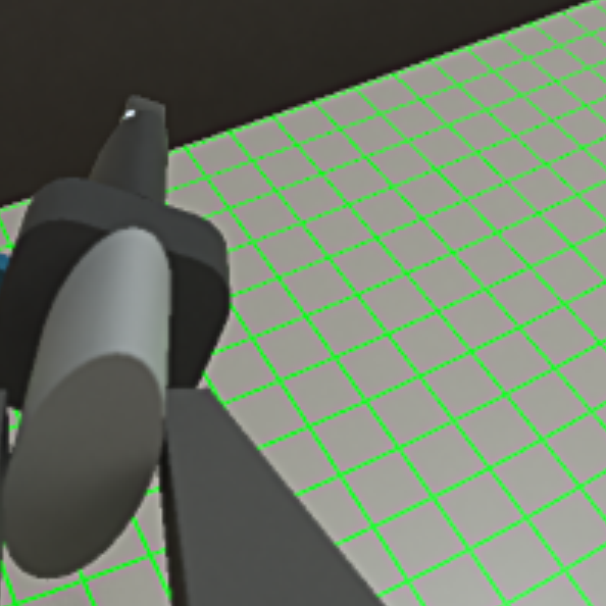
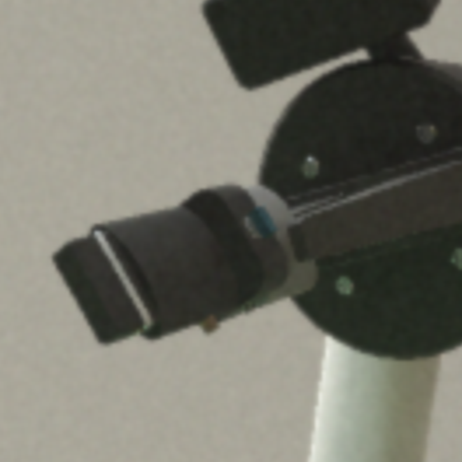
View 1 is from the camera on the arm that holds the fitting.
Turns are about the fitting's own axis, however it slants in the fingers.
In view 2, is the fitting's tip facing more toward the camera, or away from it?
Toward
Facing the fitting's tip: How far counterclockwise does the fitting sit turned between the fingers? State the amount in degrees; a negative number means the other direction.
+18
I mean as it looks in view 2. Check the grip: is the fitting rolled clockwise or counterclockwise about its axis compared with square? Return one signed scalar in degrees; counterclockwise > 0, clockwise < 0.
+18
